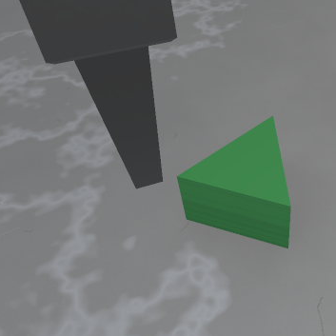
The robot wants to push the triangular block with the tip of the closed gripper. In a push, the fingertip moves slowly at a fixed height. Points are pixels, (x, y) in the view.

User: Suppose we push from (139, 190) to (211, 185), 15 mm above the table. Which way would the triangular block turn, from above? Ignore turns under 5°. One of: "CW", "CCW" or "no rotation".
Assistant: CCW
